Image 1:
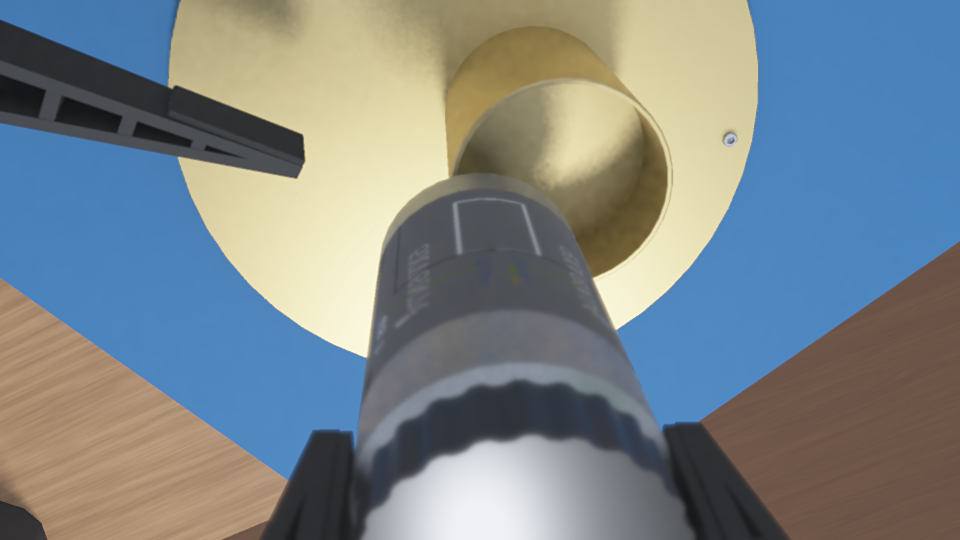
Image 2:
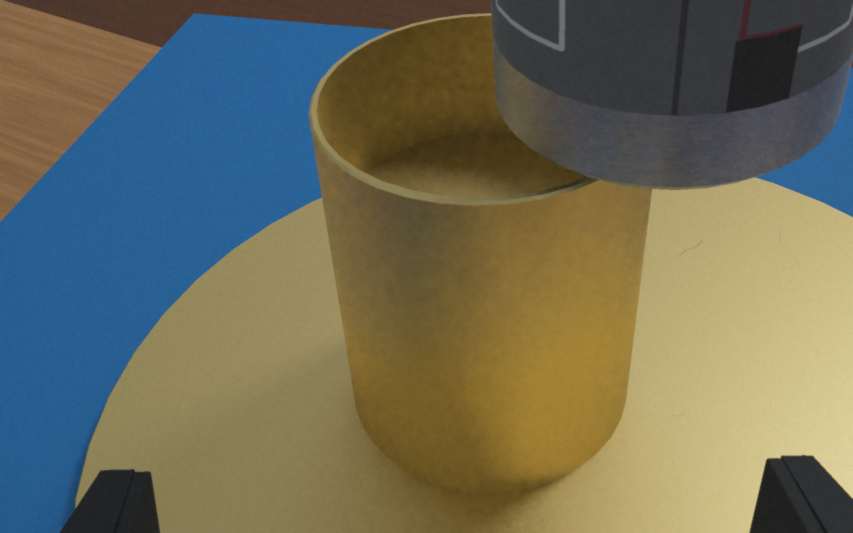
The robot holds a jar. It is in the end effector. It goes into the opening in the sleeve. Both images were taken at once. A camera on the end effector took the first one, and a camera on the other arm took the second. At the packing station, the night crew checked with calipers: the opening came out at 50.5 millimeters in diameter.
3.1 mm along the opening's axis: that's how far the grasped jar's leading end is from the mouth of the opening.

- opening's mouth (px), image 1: (561, 191)
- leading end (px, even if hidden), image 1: (478, 264)
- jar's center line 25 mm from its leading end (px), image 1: (485, 314)
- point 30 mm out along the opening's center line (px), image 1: (584, 246)
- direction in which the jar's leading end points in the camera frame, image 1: [-0.06, -0.43, 0.90]
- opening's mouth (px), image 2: (483, 94)
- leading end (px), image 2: (661, 96)
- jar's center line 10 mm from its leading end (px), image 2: (667, 33)
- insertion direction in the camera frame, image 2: [0.06, 0.75, 0.66]
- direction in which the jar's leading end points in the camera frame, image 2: [0.09, 0.74, 0.67]
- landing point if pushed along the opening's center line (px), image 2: (659, 114)
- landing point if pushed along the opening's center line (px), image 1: (477, 258)
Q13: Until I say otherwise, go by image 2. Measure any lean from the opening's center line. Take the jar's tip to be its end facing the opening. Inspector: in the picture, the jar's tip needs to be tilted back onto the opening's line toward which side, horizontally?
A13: Left
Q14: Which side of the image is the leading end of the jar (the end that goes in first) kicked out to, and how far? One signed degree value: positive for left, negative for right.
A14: -1.7°
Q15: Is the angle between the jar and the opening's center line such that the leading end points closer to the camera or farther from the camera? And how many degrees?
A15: 0.8° farther
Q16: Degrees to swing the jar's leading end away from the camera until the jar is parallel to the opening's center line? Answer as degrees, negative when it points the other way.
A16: -0.8
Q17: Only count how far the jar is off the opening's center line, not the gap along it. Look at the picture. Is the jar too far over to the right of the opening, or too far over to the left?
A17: right
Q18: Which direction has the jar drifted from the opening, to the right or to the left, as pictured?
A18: It has drifted to the right.
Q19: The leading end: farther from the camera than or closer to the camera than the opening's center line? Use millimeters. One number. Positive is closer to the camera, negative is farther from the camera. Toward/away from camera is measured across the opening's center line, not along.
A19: 4.1
